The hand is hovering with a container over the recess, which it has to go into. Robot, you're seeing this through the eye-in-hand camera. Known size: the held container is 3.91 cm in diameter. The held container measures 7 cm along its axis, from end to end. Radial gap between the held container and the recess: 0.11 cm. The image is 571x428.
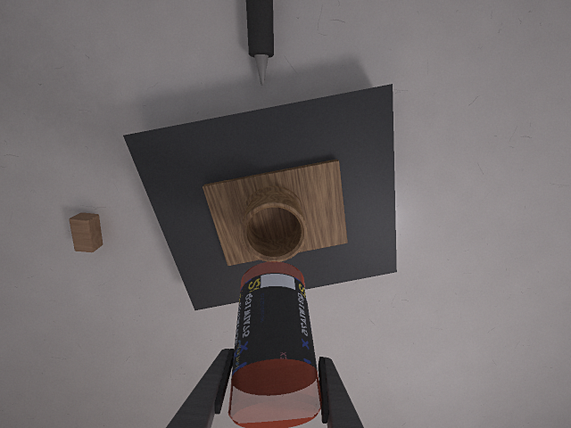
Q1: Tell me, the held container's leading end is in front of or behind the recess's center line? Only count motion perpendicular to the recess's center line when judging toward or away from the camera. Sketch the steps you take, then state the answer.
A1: Leading end at (272, 280), recess at (274, 234)
Gap along the axis ≈ 37.3 mm
Pushed straight in, it lands at (272, 251)
Its miss has a component of 17.0 px away from the viewer
Scale that way ≈ 1.18 px/mm
Offset = 17.0 / 1.18 = 14.4 mm
Answer: Behind
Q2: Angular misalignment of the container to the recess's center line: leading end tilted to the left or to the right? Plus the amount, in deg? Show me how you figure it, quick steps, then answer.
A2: Leading end at (272, 280)
50 mm back along its center line: (274, 365)
If it were straight, that would be at (273, 348)
The difference has a component of 1.5 px to the right
At about 2.18 px/mm, that's 1.5 / 2.18 = 0.7 mm
Its rear end leans asin(0.7 / 50) = 1° that way, so its leading end points to the left
Answer: Left, 1 degree
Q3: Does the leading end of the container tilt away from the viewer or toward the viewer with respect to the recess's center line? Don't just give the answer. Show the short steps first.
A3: If it were straight, the container would be seen about 36° from end-on
It's seen about 51° from end-on
Its rear end leans 51 - 36 = 15° away from the viewer, so its leading end points toward the viewer
Answer: Toward
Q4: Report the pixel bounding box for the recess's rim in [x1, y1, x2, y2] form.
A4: [246, 208, 301, 258]
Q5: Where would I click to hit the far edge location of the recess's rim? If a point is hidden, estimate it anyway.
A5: (274, 258)
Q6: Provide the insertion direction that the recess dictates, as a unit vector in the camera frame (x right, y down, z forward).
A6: [-0.07, -0.37, 0.93]
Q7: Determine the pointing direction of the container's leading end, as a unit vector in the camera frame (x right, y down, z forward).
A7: [-0.08, -0.60, 0.80]
